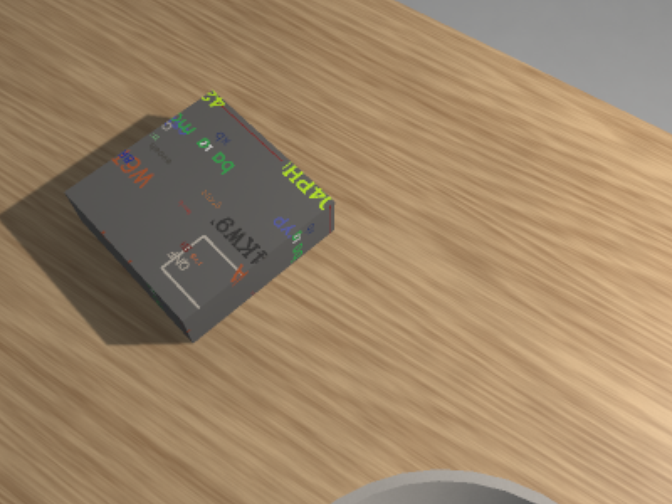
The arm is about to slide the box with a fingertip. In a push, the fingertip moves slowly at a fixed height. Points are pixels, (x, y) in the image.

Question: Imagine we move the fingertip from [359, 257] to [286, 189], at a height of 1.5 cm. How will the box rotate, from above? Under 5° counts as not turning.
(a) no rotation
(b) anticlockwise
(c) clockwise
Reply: b
